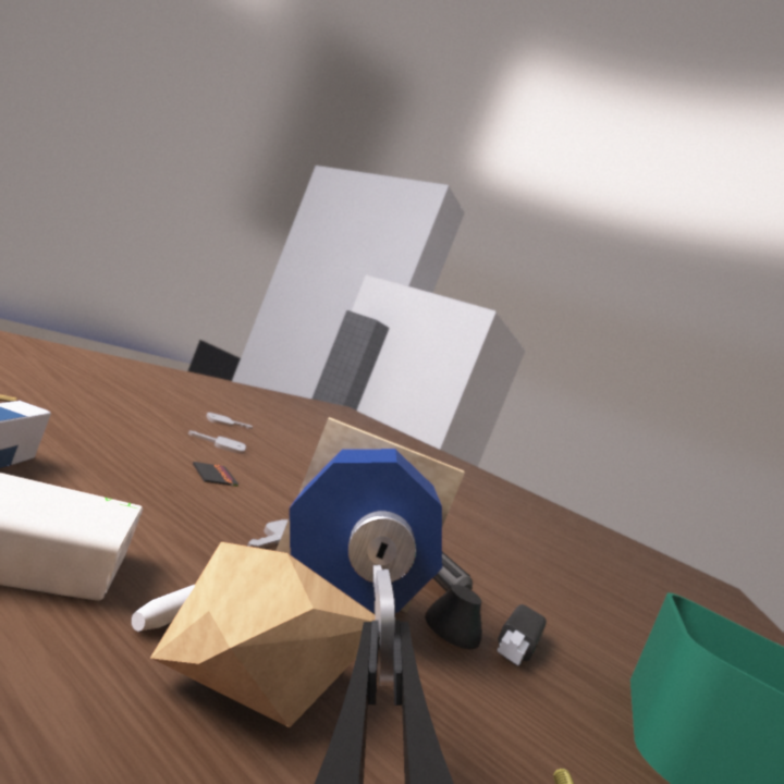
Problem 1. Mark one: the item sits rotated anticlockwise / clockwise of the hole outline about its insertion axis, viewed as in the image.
anticlockwise

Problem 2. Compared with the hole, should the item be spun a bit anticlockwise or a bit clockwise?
clockwise

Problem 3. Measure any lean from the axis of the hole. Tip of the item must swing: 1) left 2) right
2

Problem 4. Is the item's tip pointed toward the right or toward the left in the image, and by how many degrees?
Toward the left, 4.9°

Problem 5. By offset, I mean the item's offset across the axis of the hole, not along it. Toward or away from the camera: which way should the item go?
Away from the camera

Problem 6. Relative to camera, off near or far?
Near

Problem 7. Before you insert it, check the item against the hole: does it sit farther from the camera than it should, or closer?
Closer

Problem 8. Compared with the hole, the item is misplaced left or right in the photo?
Left

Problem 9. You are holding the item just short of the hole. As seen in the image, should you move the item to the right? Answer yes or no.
Yes

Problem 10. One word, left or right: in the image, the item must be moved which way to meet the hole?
right
